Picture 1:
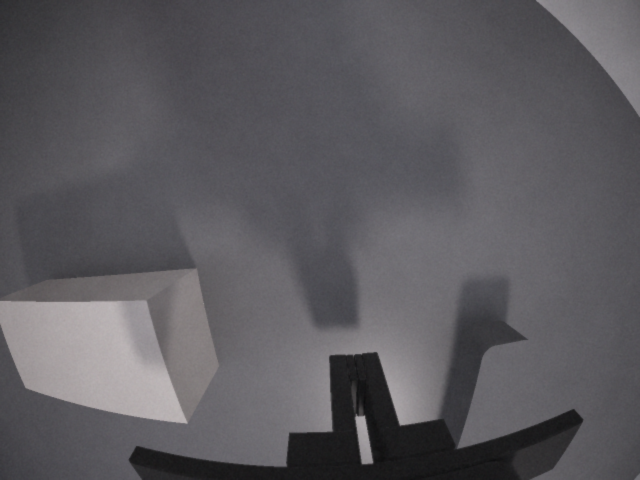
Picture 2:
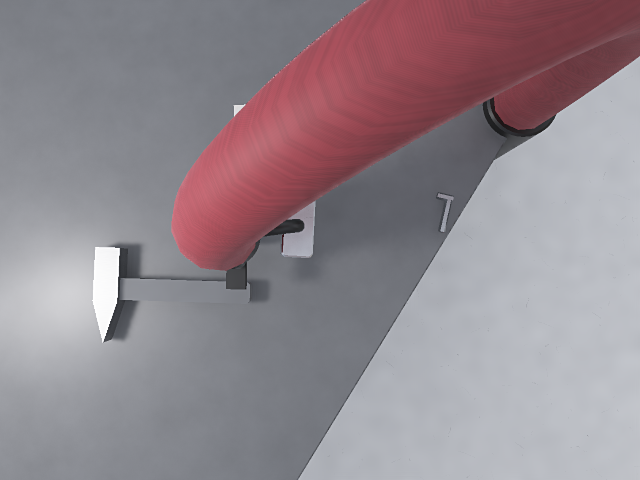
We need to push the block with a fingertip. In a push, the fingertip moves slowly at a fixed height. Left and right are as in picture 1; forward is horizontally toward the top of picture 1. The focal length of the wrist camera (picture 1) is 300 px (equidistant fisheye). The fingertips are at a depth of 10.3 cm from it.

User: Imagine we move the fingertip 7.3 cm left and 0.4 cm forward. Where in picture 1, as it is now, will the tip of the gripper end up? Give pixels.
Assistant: [166, 354]

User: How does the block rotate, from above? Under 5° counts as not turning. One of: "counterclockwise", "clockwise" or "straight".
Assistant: straight

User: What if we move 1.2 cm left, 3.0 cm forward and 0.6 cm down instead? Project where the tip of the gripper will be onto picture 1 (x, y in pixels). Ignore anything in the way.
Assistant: [322, 293]
